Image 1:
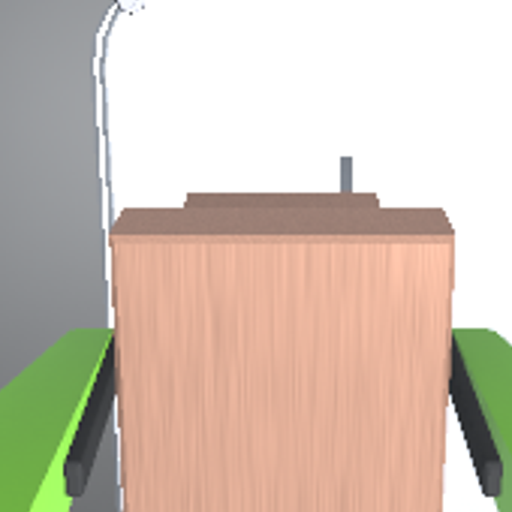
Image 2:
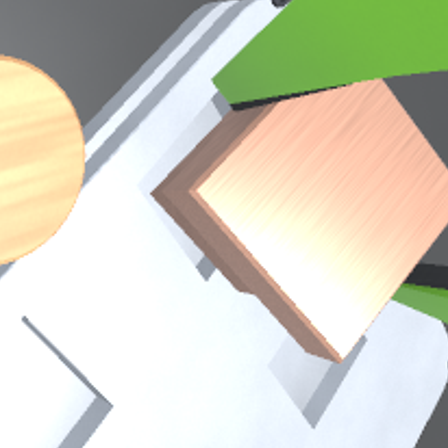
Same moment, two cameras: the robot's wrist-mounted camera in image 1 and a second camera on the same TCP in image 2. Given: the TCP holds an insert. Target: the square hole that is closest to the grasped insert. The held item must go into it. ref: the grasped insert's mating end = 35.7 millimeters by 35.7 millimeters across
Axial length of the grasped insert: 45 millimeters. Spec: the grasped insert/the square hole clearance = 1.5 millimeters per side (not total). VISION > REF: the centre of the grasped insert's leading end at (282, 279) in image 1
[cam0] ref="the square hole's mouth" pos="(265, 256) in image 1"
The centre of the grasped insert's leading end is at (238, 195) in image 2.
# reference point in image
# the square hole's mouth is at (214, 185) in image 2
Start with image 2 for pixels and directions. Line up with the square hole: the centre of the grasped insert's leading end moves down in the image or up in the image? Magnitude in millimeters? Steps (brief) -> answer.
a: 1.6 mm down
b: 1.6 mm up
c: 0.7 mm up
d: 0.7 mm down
Leading end at (238, 195), square hole at (214, 185)
Gap along the axis ≈ 10.8 mm
Pushed straight in, it lands at (210, 190)
Its miss has a component of 5.9 px down in the image
Scale that way ≈ 3.62 px/mm
Offset = 5.9 / 3.62 = 1.6 mm
=> b
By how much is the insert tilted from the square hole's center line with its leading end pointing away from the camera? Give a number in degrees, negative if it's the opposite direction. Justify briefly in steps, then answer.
Leading end at (238, 195)
30 mm back along its center line: (303, 194)
If it were straight, that would be at (331, 211)
The difference has a component of 25.2 px toward the camera
At about 2.65 px/mm, that's 25.2 / 2.65 = 9.5 mm
Its back end leans asin(9.5 / 30) = 18° that way, so its leading end points away from the camera
=> 18
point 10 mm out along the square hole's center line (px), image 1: (280, 268)
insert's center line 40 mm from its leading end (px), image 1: (282, 378)
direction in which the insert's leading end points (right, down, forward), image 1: [0.00, -0.27, 0.96]
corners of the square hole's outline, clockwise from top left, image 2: (222, 86), (278, 185), (206, 282), (136, 185)
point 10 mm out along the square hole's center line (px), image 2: (240, 189)
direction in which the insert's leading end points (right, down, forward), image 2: [-0.42, 0.01, 0.91]
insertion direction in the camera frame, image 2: [-0.67, -0.12, 0.73]
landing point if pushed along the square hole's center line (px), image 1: (265, 266)
